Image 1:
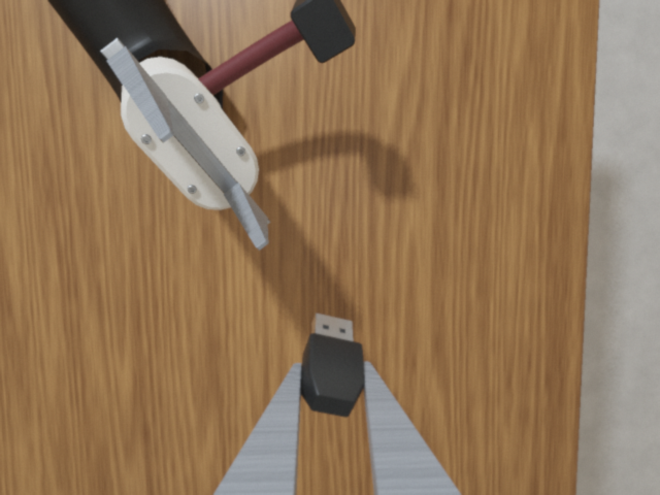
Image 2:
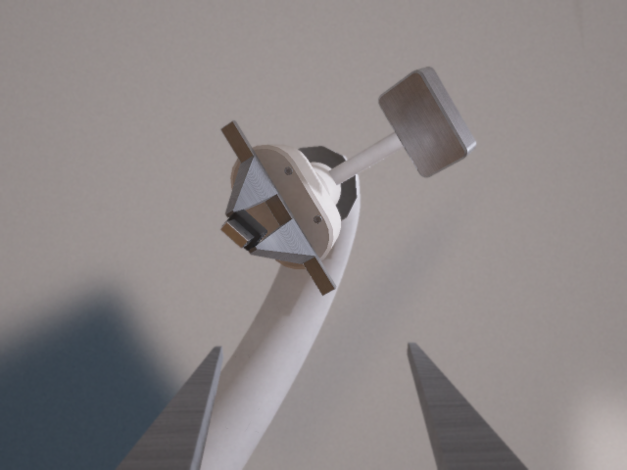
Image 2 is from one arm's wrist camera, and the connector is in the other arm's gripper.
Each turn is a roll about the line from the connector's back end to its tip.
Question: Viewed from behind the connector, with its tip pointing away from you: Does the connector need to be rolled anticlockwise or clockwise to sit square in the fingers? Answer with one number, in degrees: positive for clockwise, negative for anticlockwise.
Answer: -17
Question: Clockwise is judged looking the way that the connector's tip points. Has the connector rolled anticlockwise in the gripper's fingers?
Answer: No
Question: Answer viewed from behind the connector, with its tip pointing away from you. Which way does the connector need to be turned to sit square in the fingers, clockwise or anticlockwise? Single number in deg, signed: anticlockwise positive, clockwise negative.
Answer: 17
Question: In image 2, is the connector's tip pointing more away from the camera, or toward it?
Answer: Toward
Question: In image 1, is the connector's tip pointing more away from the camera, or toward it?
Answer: Away
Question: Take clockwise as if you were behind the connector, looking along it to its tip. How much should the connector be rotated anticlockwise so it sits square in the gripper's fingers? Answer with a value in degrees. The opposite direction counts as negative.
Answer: 17
